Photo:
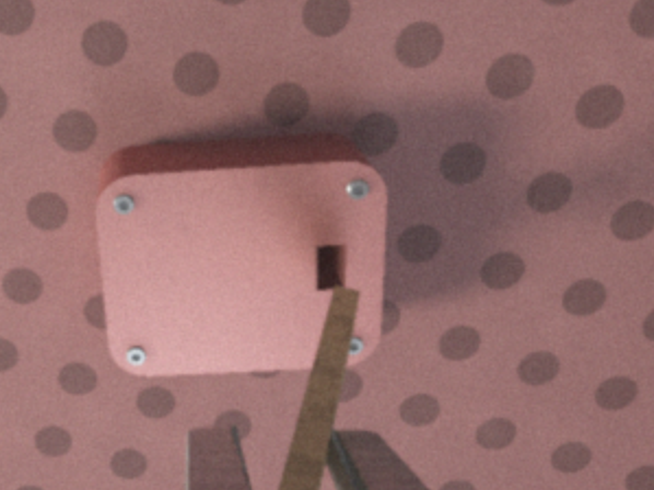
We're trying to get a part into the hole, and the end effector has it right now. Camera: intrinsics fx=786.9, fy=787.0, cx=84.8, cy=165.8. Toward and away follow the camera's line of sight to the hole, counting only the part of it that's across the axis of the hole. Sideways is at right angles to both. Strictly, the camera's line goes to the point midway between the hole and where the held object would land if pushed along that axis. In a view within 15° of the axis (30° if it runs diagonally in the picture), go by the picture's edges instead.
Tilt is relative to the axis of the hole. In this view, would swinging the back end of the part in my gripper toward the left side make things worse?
Yes

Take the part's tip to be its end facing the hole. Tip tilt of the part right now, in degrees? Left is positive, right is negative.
-19°

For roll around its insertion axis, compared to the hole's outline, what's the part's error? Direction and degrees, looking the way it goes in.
Clockwise 6°

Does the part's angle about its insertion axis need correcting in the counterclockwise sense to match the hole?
Yes.

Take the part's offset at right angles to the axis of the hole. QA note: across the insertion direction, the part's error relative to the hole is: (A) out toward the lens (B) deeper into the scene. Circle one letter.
B
